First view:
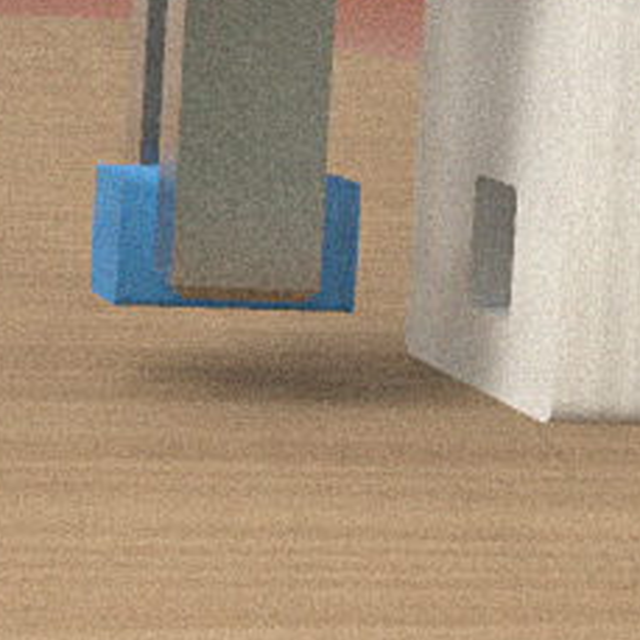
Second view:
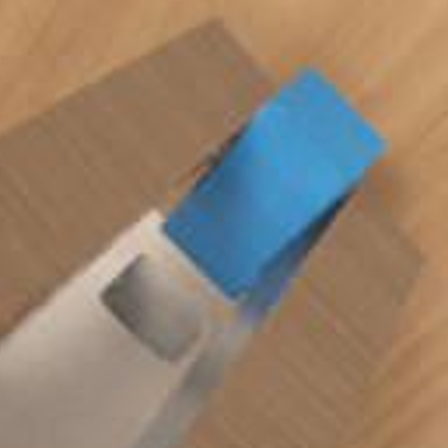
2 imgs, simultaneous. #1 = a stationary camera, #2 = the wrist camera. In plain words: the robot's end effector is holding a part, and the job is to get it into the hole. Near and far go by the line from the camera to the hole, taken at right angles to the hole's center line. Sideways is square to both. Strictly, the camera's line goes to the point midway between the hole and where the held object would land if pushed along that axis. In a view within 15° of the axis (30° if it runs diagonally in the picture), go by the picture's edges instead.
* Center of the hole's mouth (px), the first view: [492, 247]
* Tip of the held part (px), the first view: [340, 241]
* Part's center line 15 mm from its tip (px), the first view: [211, 237]
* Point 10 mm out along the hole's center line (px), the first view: [408, 244]
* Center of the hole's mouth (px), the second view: [156, 308]
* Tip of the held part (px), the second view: [217, 242]
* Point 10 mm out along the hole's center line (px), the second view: [188, 272]
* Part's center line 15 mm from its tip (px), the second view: [276, 178]
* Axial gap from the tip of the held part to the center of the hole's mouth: 18.0 mm
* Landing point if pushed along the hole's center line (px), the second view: [156, 308]
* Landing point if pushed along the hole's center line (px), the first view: [492, 247]
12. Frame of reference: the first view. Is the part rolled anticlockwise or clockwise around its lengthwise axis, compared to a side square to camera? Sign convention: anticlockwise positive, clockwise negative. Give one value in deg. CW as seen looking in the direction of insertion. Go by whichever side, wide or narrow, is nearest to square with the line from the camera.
-6
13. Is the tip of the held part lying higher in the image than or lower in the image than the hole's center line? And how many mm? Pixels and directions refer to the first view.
0.0 mm
